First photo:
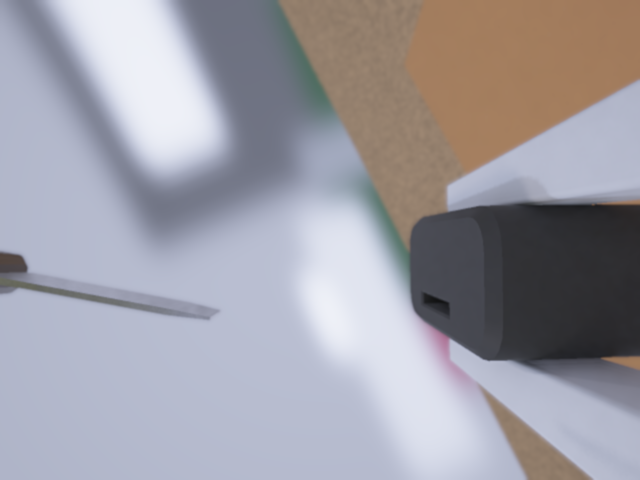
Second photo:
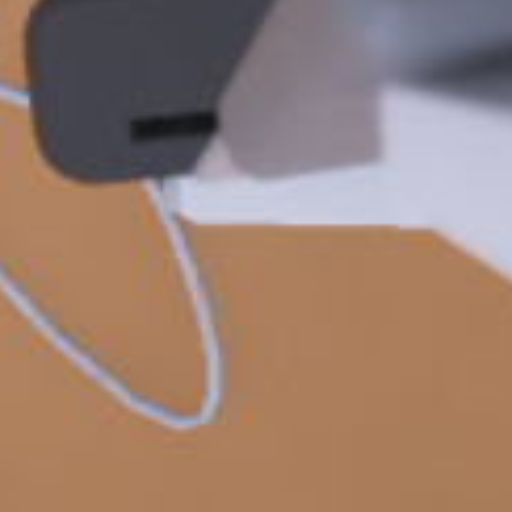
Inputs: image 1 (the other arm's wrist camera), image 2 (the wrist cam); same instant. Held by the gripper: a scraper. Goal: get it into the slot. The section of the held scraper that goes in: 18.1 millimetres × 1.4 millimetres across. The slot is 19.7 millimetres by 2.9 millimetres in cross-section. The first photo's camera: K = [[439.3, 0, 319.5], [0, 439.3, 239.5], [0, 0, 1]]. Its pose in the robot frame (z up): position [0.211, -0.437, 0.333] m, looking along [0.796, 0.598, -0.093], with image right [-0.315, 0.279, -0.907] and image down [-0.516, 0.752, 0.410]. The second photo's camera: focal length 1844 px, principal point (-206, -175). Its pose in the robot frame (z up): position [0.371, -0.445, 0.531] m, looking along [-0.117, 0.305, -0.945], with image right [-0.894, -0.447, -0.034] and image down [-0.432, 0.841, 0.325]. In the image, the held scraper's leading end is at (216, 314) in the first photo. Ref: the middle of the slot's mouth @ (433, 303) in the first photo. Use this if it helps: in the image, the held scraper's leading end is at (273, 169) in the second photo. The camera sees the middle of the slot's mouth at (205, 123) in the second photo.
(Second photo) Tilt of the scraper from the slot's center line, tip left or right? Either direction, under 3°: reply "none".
none

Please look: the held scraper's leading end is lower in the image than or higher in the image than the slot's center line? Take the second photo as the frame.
Lower

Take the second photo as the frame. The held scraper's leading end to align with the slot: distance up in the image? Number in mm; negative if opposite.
1

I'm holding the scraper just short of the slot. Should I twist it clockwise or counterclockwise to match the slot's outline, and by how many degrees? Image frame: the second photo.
Clockwise, 4 degrees.

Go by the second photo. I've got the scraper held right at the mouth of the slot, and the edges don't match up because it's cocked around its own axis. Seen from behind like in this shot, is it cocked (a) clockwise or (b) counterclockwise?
b

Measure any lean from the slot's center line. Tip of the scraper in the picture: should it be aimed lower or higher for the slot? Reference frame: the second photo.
higher

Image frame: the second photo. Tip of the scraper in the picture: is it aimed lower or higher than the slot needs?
lower

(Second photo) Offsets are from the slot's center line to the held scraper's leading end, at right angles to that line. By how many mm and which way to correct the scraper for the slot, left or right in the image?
3 mm left
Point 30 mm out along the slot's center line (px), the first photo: (301, 306)
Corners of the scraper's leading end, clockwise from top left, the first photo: (210, 317), (221, 310), (221, 312), (209, 320)
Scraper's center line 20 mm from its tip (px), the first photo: (122, 297)
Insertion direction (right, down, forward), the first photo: [1.00, -0.01, 0.05]
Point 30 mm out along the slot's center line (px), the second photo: (227, 145)
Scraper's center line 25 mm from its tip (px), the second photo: (300, 144)
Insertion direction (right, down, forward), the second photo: [0.13, 0.07, 0.99]
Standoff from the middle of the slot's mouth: 48 mm
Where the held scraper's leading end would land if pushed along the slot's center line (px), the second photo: (230, 127)
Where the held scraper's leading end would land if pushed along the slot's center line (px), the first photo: (438, 309)
